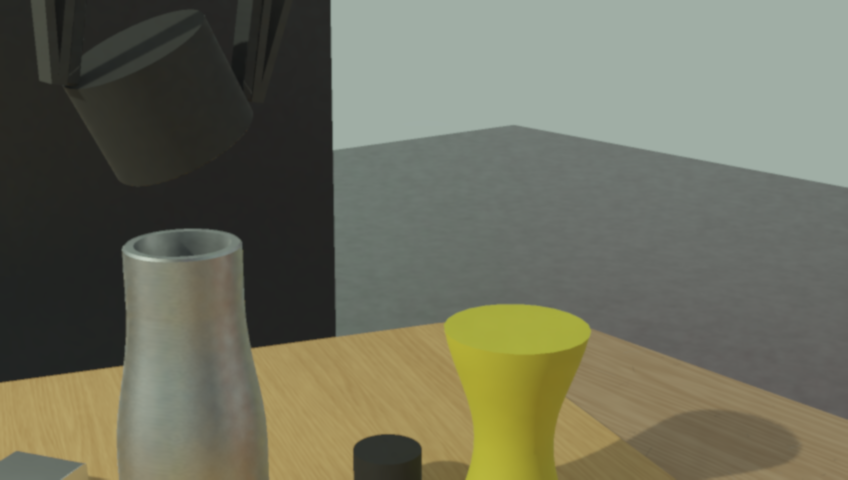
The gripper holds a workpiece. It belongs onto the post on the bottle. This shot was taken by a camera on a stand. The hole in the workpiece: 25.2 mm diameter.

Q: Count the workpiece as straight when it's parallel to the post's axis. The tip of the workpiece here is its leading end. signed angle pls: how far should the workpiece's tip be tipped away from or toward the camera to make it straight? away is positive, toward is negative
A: -12°
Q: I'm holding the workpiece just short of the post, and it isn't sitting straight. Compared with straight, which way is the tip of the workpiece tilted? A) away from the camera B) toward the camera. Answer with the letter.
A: A
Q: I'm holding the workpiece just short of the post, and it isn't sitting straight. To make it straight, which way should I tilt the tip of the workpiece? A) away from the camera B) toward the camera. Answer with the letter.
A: B
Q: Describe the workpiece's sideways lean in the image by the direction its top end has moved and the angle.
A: Left, 24°
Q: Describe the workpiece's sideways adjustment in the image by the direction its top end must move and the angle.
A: Right, 24°
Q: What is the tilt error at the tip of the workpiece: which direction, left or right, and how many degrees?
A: Right, 24°
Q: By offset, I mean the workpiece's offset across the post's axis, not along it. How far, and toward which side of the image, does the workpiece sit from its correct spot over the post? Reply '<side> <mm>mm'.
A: right 1.6mm
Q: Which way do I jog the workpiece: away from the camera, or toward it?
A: away
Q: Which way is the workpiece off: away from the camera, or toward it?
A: toward
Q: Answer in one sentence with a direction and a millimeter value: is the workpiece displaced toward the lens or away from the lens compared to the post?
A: It is displaced 3.7 mm toward the lens.
